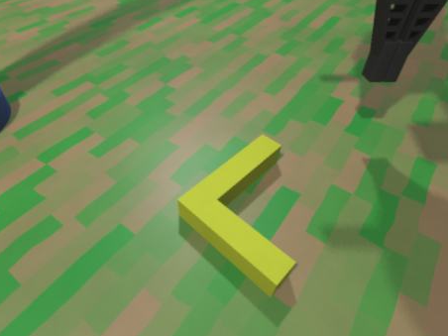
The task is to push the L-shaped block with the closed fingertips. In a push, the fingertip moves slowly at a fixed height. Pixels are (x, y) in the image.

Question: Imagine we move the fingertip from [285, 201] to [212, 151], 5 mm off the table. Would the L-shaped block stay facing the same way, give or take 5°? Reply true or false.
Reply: false
